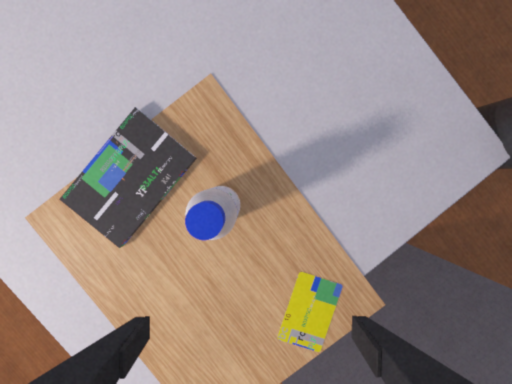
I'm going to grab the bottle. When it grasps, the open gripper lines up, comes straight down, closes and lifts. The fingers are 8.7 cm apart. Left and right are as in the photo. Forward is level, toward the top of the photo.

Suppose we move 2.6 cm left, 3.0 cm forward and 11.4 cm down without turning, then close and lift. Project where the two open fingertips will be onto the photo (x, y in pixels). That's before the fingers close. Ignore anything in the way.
[165, 219] and [273, 219]

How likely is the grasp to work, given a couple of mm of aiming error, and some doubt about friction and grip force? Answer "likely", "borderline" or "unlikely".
likely

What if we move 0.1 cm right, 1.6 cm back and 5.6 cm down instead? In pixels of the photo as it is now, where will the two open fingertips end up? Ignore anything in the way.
[183, 306] and [322, 306]

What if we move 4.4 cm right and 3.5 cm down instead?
[251, 294] and [408, 294]

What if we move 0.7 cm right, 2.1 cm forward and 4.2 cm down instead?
[187, 252] and [339, 252]

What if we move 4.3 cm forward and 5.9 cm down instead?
[181, 211] and [321, 212]

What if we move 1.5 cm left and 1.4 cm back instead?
[115, 359] and [315, 358]

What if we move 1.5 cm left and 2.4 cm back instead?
[116, 380] and [316, 379]

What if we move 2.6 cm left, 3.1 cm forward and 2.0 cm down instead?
[109, 244] and [286, 244]

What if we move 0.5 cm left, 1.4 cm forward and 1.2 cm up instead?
[125, 306] and [348, 306]
